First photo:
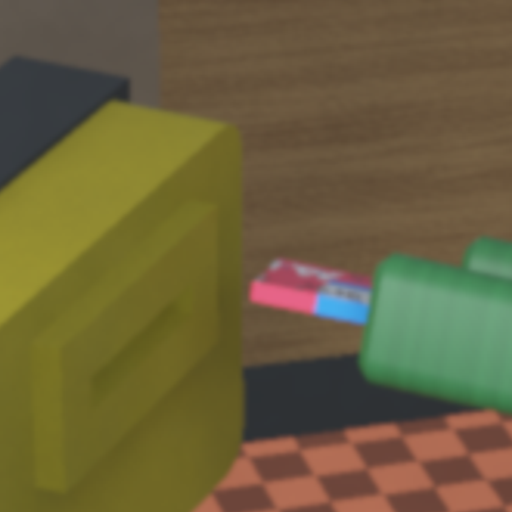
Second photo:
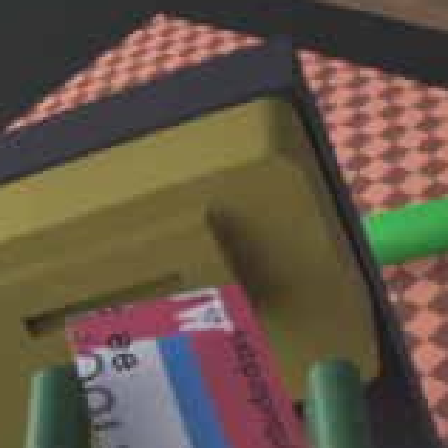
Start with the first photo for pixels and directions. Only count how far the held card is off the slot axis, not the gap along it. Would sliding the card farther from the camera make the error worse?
Yes
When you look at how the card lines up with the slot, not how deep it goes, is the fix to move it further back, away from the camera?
No
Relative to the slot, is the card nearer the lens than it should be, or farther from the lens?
Farther
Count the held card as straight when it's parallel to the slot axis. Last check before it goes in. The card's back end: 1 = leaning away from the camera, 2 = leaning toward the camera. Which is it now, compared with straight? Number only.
1
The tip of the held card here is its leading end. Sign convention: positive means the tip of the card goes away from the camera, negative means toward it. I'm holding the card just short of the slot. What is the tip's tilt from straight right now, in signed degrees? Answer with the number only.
-16
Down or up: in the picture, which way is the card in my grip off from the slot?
up
